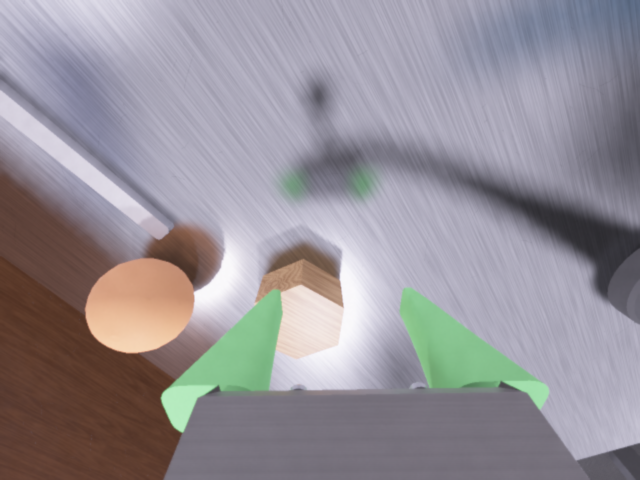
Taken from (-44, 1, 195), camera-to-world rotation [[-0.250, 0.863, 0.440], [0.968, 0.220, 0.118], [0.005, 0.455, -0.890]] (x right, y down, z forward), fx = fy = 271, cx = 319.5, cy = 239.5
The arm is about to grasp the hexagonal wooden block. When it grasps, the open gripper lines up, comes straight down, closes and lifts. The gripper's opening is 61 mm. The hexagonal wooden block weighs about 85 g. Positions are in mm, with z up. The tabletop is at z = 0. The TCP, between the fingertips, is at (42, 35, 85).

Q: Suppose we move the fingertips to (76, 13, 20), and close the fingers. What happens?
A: It slips out as the fingers close.
